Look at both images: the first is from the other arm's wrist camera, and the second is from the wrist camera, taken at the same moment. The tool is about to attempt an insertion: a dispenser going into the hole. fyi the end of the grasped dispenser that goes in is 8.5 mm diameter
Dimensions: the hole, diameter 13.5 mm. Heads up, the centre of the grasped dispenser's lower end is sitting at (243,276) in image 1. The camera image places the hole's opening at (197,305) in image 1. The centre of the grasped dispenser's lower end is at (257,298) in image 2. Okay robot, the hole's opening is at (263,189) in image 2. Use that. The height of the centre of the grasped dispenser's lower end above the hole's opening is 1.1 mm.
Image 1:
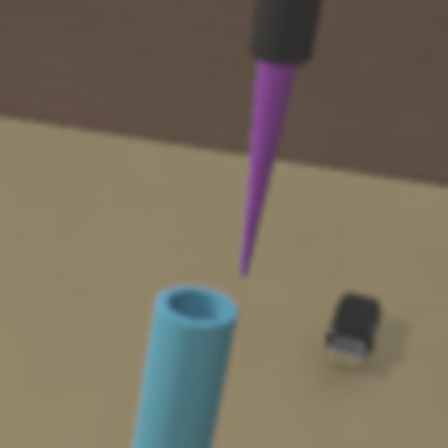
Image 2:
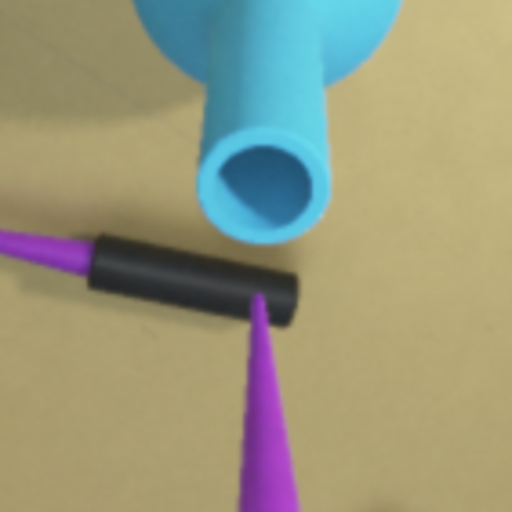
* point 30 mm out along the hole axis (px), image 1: (219,177)
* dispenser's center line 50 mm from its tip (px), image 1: (279,56)
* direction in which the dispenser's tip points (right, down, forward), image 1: [-0.04, 0.85, 0.53]
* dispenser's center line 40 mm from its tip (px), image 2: (268,503)
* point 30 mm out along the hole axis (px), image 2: (261,320)
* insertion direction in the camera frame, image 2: [-0.01, -0.58, 0.81]
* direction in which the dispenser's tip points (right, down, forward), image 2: [-0.05, -0.60, 0.80]
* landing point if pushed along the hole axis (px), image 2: (257,294)
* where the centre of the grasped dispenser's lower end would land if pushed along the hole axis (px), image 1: (242,280)
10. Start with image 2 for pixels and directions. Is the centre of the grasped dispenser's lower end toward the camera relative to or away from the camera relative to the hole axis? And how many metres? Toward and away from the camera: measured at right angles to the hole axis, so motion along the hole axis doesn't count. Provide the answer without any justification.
away, 0.0176 m
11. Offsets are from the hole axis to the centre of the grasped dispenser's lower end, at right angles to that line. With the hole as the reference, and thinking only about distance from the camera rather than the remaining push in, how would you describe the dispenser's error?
Further from the camera than the target
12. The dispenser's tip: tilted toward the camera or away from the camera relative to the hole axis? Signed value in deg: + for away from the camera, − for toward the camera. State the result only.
-2
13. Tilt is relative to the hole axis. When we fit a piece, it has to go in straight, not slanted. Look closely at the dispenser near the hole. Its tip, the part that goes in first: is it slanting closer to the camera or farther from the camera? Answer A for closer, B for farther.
A
